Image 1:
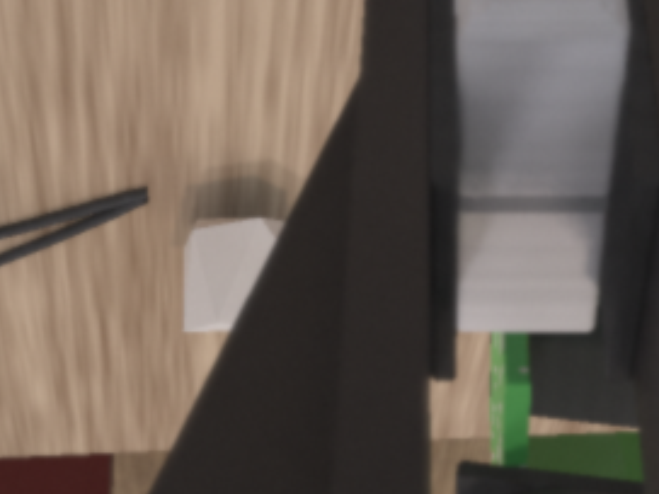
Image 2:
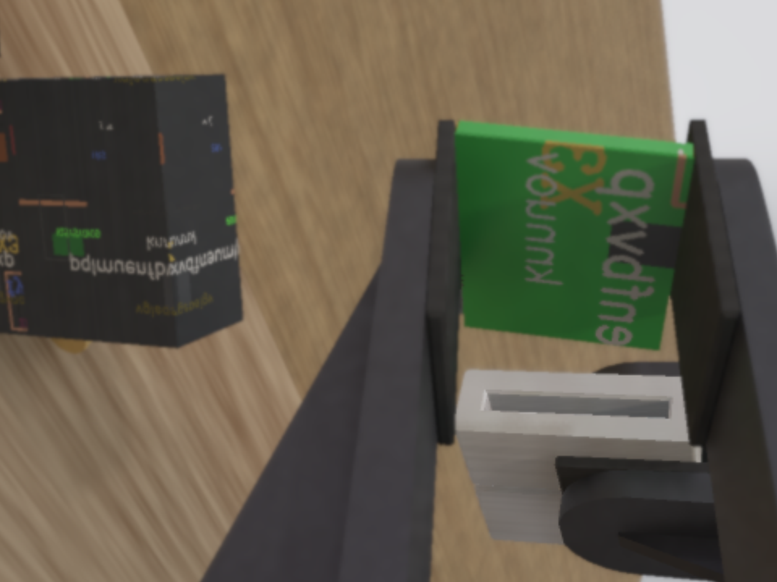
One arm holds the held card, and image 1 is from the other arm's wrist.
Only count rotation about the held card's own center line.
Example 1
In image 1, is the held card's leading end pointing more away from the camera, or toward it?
Toward
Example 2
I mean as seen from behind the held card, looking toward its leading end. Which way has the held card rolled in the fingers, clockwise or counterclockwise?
Clockwise
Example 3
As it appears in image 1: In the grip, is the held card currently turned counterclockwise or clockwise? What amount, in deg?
Counterclockwise, 9 deg
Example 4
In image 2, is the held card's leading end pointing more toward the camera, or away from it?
Away
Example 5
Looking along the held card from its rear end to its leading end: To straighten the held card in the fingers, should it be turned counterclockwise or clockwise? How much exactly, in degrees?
Counterclockwise, 9 deg
